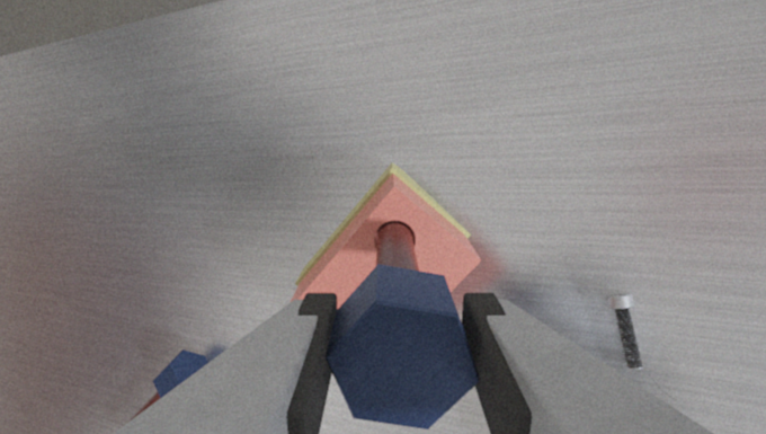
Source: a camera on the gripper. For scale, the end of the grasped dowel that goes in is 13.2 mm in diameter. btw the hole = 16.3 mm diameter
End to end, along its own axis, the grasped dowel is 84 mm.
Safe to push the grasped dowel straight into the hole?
Yes. It's lined up and straight, so slide it straight in.
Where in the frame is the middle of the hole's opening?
(394,240)
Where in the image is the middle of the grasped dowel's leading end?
(394,239)
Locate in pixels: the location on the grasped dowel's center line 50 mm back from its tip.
(398,294)
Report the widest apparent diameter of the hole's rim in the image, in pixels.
42 px
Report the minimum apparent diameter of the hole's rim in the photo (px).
40 px
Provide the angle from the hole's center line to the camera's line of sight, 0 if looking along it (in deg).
17 degrees
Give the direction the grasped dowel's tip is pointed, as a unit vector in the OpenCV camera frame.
[0.00, -0.31, 0.95]
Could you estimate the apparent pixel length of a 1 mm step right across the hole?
2.6
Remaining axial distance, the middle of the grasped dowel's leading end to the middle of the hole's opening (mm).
2.0 mm
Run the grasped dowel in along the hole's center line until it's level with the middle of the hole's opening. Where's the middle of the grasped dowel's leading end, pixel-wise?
(394,238)
